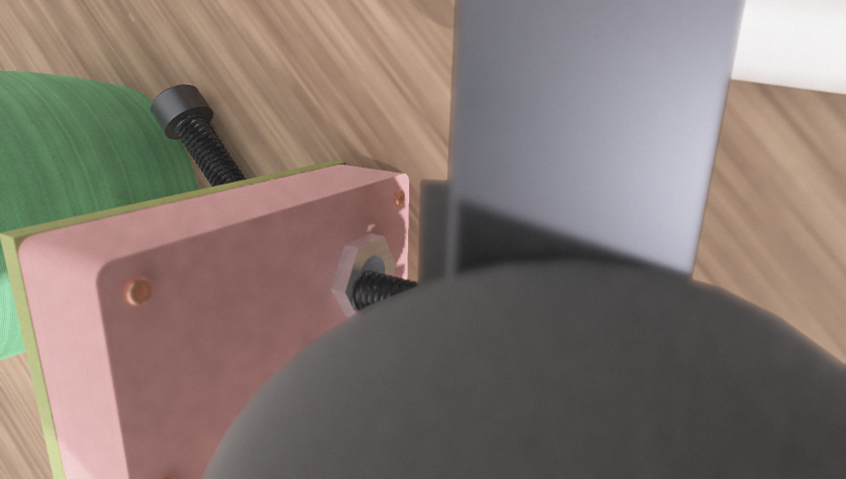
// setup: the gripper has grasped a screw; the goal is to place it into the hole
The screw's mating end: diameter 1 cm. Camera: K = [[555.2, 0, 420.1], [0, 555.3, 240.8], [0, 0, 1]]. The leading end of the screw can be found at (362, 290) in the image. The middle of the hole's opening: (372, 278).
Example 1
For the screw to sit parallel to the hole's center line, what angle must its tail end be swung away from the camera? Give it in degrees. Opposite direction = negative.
0

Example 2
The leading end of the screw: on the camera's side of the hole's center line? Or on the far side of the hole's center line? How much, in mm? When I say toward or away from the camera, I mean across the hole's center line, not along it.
camera's side, 3 mm

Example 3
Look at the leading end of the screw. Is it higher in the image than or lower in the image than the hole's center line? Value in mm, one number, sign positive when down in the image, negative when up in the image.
3

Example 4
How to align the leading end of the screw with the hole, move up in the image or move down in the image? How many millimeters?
up, 3 mm
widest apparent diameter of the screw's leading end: 43 px
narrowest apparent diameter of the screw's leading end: 23 px
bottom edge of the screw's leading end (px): (357, 311)
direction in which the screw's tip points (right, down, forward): [-0.86, -0.18, 0.48]
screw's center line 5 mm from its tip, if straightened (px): (381, 295)
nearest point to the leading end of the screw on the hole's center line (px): (372, 278)
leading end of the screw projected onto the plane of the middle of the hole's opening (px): (362, 290)
